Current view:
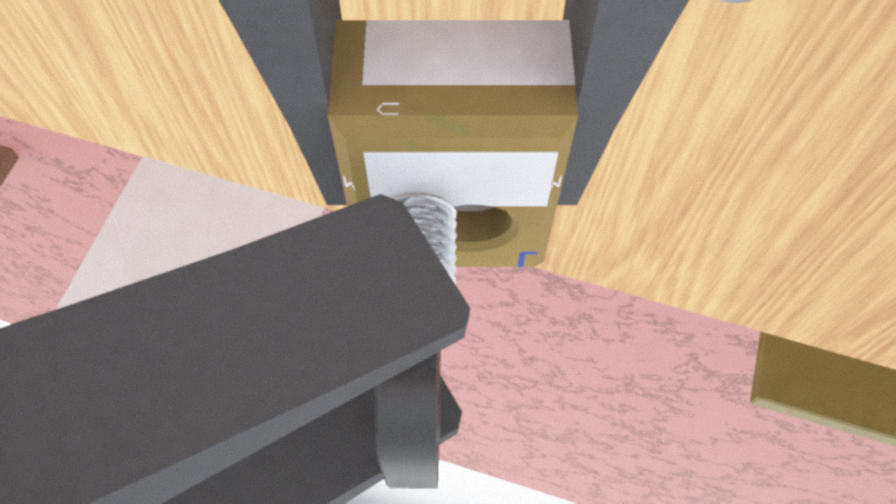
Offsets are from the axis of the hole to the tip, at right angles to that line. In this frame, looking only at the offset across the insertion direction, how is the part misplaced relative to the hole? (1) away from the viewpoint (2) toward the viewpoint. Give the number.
2
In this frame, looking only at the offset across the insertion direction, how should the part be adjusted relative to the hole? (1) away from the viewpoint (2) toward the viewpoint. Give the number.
1
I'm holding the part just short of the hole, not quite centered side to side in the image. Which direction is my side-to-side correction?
Rightward.
